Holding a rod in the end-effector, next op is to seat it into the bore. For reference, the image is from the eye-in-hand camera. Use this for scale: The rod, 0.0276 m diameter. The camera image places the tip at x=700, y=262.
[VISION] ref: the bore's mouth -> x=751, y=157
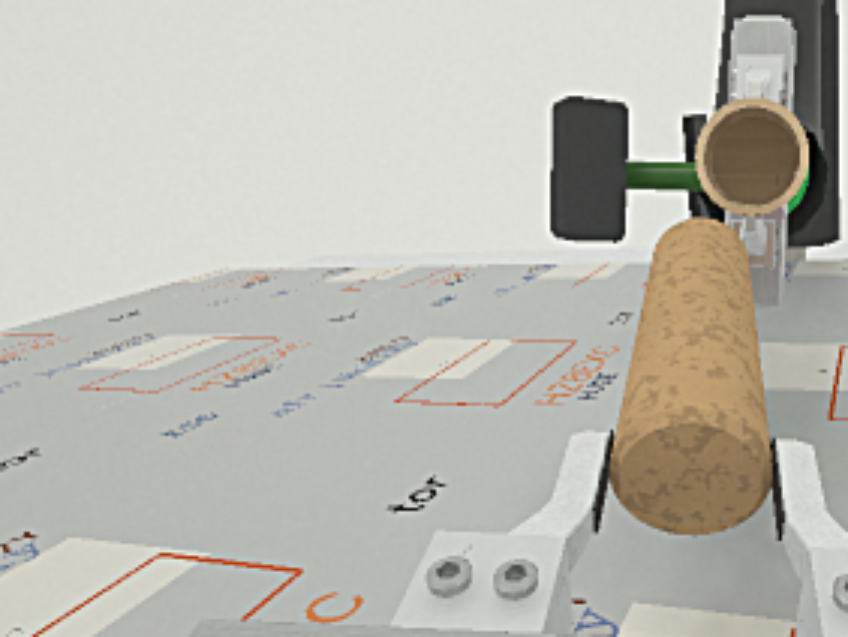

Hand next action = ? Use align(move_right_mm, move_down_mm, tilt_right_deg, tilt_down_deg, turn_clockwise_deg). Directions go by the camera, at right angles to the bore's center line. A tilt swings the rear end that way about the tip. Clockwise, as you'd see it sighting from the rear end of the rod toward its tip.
align(13.6, -29.3, -5, -17, 0)
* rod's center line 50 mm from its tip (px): x=696, y=348
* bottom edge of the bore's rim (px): x=750, y=207
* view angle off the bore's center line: 3 deg
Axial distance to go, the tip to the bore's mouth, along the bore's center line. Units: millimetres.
Unclear when looking along the axis: probably 0 to 20 mm. A side view would help.
